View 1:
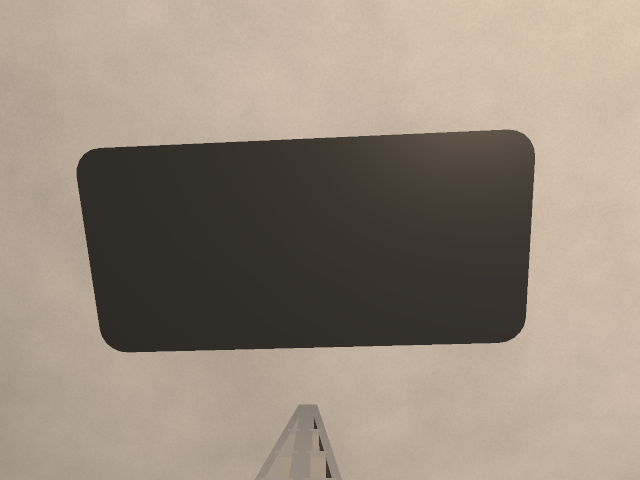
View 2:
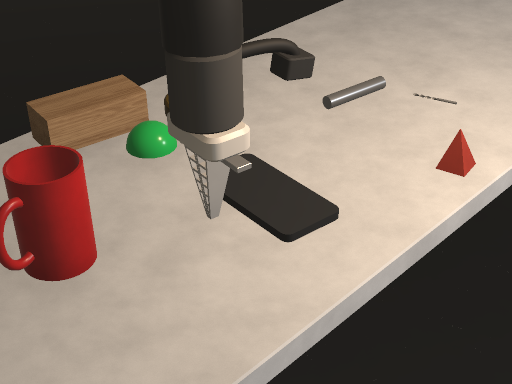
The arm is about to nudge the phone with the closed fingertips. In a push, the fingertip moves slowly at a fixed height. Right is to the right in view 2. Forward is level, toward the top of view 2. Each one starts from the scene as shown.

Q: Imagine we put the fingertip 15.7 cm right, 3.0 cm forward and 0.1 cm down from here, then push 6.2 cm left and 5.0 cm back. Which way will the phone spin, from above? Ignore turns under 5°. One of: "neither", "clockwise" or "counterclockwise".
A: clockwise

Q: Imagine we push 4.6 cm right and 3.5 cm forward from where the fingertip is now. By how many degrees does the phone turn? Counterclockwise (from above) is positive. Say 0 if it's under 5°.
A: 0

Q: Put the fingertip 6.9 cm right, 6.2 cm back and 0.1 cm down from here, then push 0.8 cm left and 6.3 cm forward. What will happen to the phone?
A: It slides, and turns counterclockwise by about 15° (seen from above).

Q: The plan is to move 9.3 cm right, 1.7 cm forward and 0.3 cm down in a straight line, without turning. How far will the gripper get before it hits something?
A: About 3.0 cm

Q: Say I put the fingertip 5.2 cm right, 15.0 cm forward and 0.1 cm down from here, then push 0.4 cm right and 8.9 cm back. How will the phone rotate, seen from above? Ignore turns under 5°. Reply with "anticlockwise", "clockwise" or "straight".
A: anticlockwise

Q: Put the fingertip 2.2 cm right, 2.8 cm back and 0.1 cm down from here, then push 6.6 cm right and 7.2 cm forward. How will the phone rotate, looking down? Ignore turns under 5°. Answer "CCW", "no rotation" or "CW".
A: CCW

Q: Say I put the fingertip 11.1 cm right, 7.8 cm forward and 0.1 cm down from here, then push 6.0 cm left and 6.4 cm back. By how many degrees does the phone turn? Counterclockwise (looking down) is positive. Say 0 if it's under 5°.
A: -31

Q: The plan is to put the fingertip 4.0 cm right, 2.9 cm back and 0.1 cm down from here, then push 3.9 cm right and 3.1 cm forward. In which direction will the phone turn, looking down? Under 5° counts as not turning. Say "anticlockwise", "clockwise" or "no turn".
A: anticlockwise
